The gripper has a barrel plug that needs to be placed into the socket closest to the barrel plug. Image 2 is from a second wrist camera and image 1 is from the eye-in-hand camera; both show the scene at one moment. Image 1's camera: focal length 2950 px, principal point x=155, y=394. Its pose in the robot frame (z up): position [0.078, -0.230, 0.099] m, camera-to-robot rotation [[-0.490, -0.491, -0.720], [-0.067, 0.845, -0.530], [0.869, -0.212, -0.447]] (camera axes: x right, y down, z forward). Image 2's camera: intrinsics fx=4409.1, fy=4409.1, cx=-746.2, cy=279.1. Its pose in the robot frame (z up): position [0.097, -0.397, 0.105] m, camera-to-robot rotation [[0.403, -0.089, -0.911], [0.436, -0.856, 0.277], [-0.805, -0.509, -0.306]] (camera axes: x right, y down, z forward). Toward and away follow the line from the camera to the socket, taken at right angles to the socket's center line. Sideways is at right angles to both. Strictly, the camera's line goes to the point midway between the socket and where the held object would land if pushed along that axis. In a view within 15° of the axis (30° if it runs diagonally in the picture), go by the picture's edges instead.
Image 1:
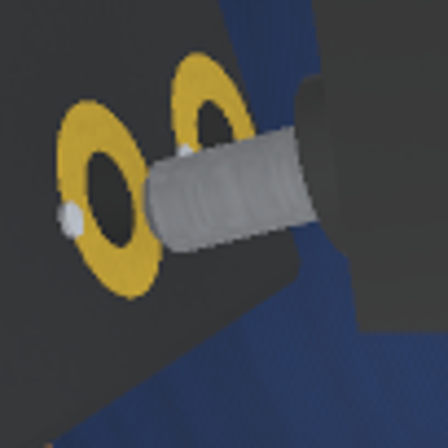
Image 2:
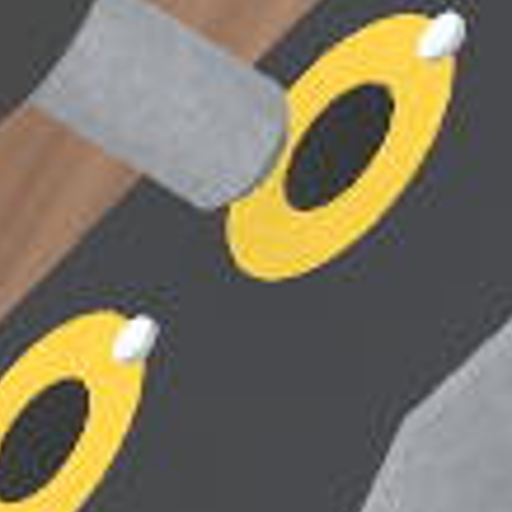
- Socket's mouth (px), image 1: x=109, y=199
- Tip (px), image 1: x=156, y=210
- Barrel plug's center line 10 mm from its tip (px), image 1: x=315, y=170
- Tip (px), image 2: x=255, y=156
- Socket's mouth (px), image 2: x=338, y=146
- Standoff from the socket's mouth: 1 mm
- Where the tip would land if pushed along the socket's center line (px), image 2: x=280, y=174
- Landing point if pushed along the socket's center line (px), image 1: x=137, y=215
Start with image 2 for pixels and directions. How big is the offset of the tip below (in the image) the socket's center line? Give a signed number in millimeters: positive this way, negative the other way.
2
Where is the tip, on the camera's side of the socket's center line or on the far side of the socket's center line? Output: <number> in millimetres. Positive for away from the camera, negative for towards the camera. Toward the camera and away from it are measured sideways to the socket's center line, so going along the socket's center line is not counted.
2
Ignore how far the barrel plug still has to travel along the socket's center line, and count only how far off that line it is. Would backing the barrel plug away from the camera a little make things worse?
Yes
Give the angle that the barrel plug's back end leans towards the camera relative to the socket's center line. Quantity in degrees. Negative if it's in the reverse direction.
-2
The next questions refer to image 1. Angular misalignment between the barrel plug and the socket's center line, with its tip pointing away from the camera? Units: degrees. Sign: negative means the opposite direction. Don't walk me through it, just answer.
-4
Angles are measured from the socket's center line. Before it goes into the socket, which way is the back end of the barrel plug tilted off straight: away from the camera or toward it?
The back end is tilted 4° away from the camera.
